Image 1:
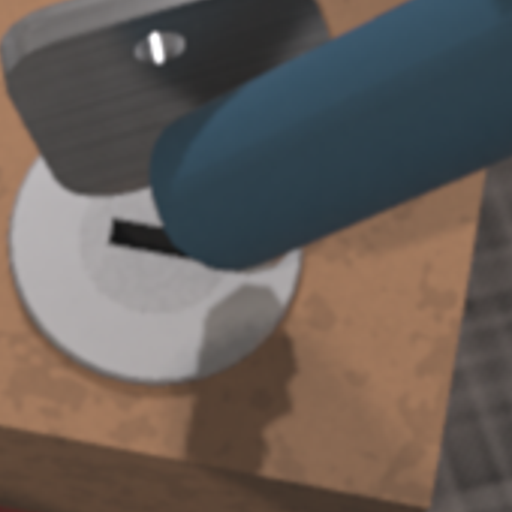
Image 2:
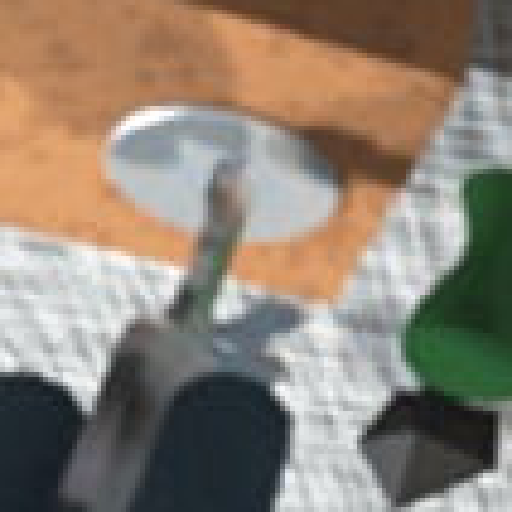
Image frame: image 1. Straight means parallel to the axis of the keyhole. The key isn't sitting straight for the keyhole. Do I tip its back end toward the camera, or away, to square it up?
Toward
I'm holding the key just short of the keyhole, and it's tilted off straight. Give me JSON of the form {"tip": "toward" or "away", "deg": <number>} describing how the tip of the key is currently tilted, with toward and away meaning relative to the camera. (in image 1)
{"tip": "toward", "deg": 6}
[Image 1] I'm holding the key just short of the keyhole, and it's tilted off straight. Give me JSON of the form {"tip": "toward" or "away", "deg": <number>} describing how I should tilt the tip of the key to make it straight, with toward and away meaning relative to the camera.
{"tip": "away", "deg": 6}
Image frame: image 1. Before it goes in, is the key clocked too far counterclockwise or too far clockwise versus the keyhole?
counterclockwise
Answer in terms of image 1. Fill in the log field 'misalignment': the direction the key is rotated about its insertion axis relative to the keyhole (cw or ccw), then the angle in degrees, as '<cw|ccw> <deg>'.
ccw 21
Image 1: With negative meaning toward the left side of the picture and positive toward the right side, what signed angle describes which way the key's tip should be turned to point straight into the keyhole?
-19°
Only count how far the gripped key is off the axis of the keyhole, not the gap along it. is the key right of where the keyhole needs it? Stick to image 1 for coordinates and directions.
yes
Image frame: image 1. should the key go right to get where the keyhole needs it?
no
